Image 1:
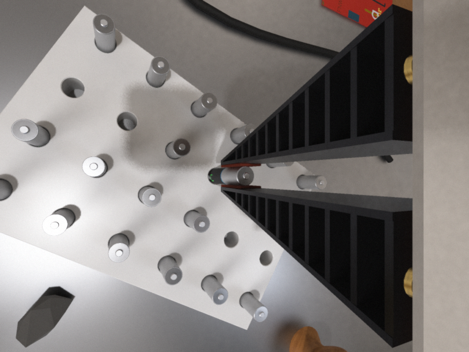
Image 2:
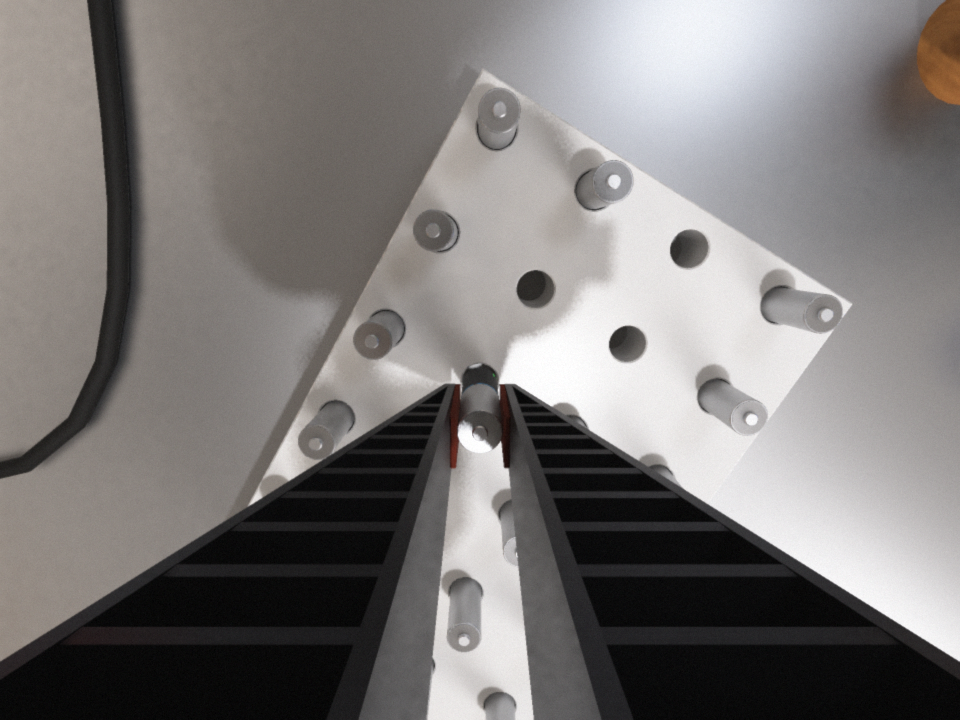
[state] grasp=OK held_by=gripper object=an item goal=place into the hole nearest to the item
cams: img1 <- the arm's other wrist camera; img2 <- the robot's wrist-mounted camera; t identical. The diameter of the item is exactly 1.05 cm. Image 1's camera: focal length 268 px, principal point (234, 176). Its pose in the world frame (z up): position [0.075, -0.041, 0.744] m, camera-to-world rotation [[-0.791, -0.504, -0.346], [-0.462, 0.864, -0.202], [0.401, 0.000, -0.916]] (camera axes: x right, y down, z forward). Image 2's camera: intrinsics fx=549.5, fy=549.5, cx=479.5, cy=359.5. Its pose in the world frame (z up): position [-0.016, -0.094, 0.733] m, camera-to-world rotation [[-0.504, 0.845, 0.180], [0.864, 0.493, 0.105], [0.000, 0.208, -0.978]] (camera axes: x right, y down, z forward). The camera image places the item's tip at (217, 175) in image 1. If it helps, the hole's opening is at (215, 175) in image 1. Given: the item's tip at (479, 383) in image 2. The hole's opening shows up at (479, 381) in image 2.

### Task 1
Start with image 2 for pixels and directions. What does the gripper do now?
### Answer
It's lined up and straight, so guide it straight in.
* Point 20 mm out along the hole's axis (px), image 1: (226, 175)
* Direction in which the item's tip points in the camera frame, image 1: [-0.40, 0.00, 0.92]
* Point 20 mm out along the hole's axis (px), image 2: (479, 399)
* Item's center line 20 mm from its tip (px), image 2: (479, 402)
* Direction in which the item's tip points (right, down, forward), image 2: [0.00, -0.21, 0.98]
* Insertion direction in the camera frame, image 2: [0.00, -0.21, 0.98]
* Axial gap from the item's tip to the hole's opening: 2.8 mm
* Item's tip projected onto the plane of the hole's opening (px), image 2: (479, 381)
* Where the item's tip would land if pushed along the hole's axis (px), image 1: (216, 175)
